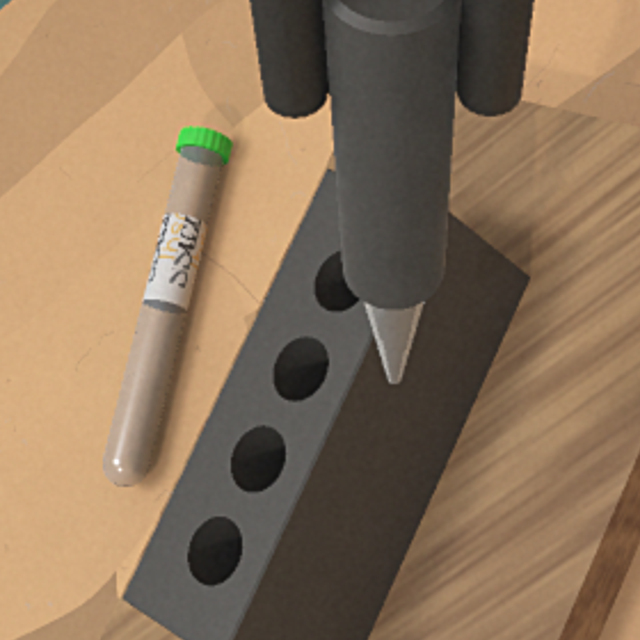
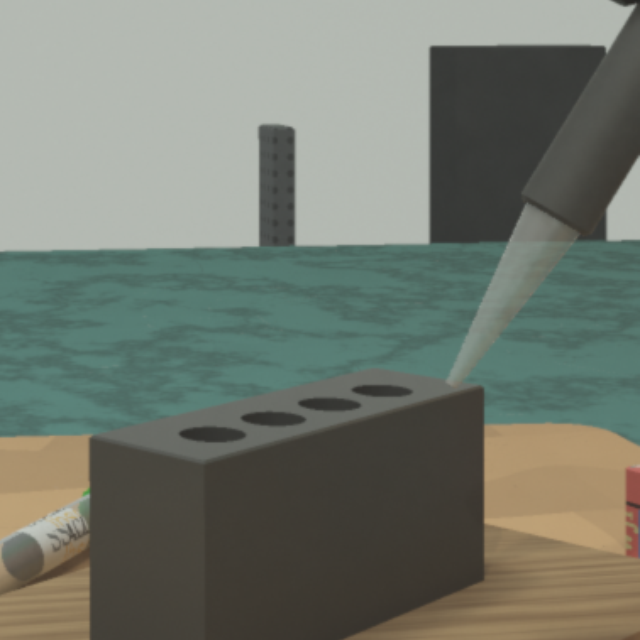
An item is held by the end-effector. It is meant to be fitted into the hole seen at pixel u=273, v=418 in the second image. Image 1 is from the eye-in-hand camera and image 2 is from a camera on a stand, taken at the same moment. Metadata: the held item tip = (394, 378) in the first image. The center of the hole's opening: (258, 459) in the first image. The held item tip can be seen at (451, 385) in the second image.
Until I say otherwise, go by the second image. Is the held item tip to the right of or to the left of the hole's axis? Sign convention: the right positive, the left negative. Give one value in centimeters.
3.49

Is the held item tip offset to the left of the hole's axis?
No

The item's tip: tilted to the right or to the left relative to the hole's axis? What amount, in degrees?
Left, 30.6 degrees

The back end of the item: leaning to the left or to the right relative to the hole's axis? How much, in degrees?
Right, 30.6 degrees
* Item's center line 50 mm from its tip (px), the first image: (393, 230)
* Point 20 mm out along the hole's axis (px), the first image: (192, 432)
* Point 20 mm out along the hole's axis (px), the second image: (273, 319)
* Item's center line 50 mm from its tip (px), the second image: (582, 171)
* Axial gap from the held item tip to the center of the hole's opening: 0.69 cm
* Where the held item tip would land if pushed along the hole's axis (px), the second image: (451, 420)
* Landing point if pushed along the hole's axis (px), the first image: (414, 388)

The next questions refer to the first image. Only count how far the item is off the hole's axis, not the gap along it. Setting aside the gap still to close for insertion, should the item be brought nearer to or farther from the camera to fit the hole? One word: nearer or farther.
farther
